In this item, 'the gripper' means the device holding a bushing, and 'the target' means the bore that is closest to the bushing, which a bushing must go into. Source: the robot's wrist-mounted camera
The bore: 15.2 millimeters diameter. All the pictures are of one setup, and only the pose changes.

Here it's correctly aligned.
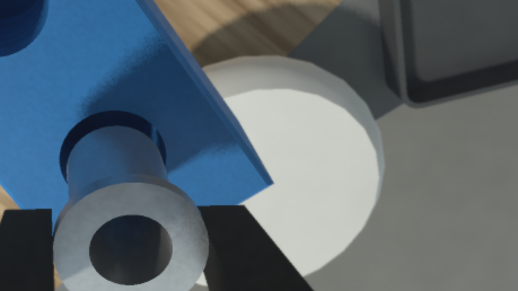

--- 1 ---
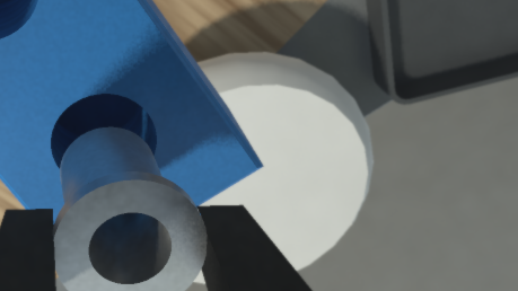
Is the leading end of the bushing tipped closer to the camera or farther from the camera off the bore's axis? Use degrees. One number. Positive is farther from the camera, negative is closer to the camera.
0.5
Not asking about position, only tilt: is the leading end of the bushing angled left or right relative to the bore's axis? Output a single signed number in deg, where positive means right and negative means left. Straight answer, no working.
-2.1
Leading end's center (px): (107, 170)
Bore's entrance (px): (103, 142)
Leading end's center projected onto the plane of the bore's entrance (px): (104, 156)
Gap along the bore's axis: 4.3 mm

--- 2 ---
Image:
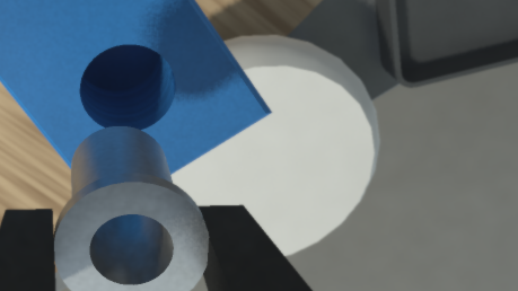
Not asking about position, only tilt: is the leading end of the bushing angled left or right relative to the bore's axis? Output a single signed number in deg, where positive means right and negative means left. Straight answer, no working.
1.4
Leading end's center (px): (118, 169)
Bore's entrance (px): (127, 89)
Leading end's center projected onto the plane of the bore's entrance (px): (107, 113)
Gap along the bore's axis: 18.3 mm

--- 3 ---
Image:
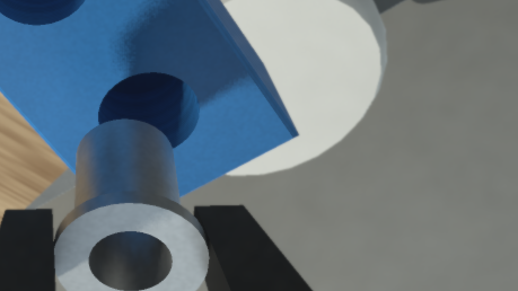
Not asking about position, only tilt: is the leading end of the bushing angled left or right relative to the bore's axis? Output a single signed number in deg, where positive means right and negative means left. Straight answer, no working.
3.9
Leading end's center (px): (124, 158)
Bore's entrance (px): (148, 115)
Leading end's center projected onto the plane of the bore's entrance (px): (116, 111)
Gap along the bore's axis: 11.3 mm

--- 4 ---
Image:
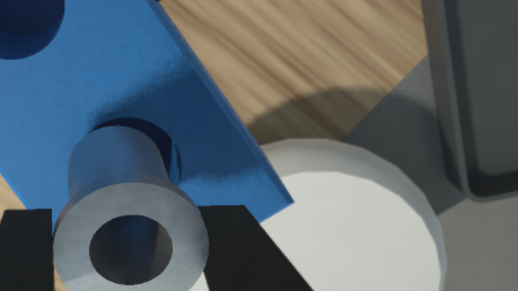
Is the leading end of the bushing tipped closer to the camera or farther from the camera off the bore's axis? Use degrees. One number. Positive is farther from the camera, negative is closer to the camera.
-8.7
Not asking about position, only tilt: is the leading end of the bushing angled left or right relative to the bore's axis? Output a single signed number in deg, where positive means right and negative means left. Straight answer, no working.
-3.7
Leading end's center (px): (114, 169)
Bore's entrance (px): (127, 168)
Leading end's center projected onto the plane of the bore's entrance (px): (114, 163)
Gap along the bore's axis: 2.4 mm

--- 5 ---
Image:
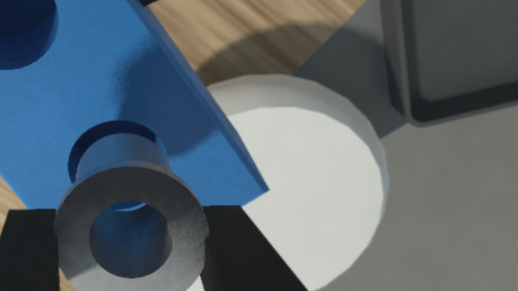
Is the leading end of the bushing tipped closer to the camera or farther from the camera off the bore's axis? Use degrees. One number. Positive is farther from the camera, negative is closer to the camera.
7.4
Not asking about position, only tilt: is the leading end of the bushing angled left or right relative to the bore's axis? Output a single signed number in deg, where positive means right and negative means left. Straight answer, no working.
2.0
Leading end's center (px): (124, 178)
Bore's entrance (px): (117, 165)
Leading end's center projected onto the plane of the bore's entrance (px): (118, 149)
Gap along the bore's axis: 9.3 mm

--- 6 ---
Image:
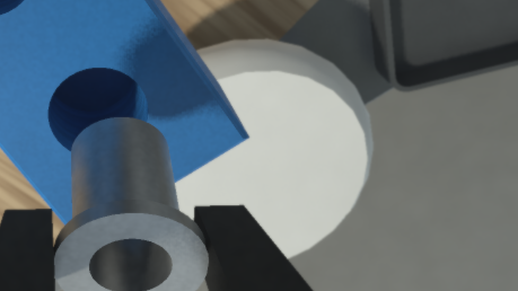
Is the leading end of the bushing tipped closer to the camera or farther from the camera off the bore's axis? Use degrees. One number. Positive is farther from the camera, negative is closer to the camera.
-13.9
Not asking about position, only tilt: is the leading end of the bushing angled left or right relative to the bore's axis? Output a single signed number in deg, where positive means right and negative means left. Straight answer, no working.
4.3
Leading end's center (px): (119, 154)
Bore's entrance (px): (98, 113)
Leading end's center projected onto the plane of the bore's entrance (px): (111, 114)
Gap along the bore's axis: 12.6 mm

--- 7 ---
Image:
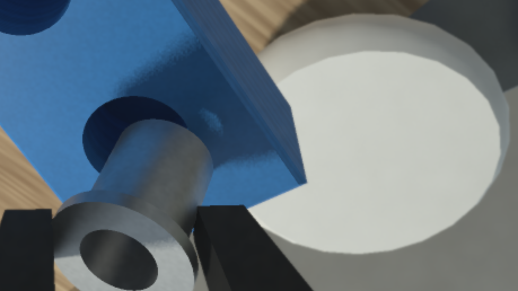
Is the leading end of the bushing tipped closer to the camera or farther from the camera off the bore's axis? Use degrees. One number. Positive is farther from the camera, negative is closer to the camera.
-8.0
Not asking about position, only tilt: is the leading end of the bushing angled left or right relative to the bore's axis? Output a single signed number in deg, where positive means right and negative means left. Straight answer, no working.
13.6
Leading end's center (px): (164, 159)
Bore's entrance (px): (136, 143)
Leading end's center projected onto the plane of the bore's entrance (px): (165, 146)
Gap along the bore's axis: 3.3 mm
